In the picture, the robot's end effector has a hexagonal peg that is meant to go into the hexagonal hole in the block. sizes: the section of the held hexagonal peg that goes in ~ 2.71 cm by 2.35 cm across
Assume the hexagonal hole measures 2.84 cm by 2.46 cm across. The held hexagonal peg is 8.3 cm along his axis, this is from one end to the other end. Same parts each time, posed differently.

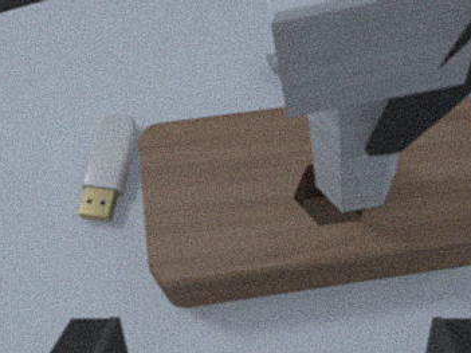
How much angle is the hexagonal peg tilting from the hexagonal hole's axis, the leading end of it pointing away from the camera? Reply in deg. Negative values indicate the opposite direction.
2
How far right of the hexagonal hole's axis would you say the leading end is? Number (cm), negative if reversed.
0.68

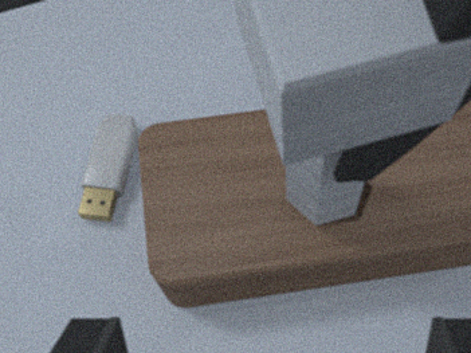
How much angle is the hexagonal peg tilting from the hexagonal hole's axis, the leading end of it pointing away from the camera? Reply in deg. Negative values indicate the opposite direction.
6
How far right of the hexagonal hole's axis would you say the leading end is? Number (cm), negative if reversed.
-0.29

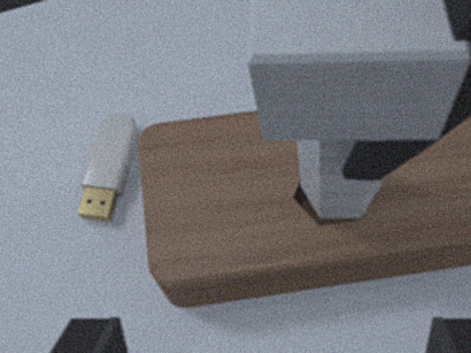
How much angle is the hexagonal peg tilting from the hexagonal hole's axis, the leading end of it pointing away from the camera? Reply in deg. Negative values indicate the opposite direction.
7
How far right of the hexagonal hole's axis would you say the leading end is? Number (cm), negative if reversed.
0.22

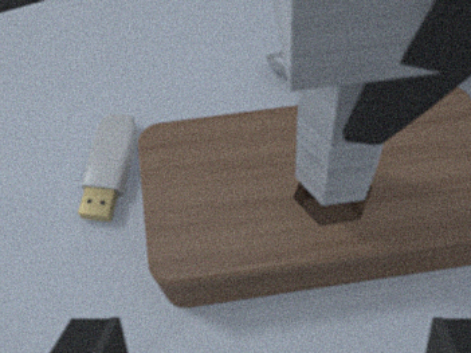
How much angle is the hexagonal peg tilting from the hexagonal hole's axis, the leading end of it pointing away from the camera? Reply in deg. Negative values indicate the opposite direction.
0
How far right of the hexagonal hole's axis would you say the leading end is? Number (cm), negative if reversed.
0.00

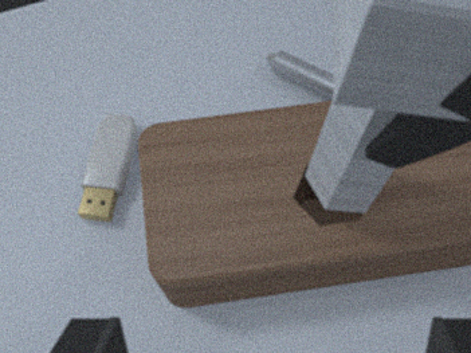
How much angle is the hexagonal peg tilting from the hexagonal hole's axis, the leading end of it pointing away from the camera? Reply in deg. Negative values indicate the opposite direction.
1
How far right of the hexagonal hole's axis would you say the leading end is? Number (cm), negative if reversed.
0.30

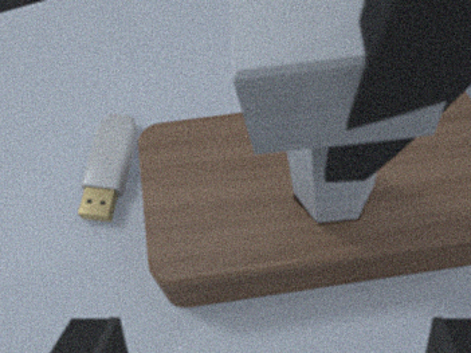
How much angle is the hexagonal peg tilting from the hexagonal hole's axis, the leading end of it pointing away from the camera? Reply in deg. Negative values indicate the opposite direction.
7

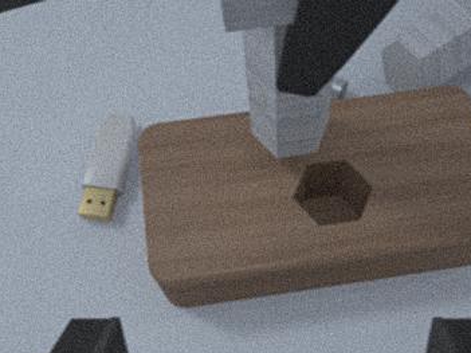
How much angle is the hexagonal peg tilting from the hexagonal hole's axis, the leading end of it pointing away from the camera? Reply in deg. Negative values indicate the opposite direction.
0
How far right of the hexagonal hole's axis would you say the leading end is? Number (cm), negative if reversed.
-1.68

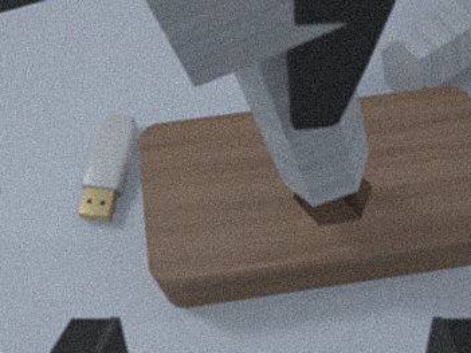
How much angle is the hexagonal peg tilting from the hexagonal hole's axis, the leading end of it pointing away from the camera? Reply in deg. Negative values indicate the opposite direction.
-1
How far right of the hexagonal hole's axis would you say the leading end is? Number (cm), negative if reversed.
-0.31
